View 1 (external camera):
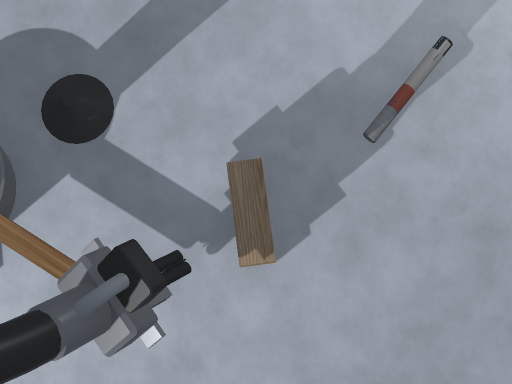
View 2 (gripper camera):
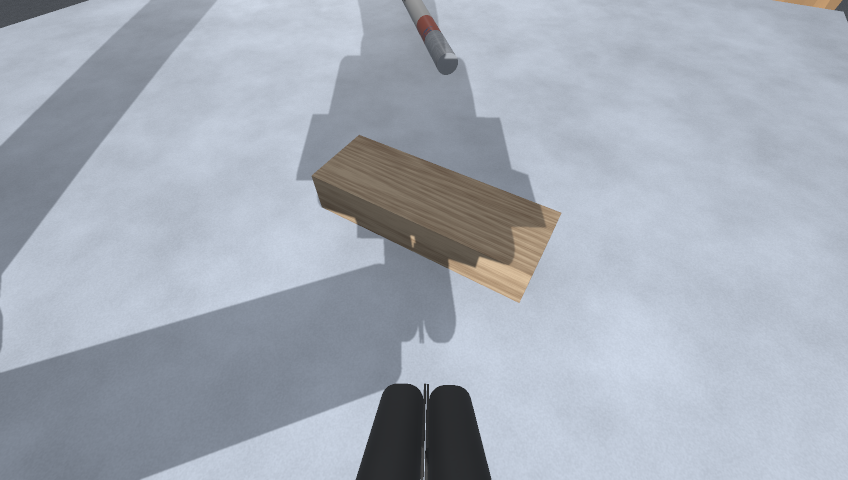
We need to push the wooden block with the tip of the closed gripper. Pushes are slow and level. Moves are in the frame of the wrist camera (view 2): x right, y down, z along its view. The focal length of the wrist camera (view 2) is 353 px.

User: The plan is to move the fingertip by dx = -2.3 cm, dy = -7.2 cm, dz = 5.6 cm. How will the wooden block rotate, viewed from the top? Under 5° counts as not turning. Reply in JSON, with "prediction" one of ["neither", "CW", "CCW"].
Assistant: {"prediction": "CW"}

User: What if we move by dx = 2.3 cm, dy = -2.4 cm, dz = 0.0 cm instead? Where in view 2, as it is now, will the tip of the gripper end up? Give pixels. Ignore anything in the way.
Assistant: (499, 323)

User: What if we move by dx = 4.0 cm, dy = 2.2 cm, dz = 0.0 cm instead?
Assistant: (554, 472)

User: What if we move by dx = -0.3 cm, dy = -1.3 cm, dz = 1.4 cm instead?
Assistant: (418, 344)

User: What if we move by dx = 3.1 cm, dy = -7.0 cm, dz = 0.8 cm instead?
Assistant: (519, 178)
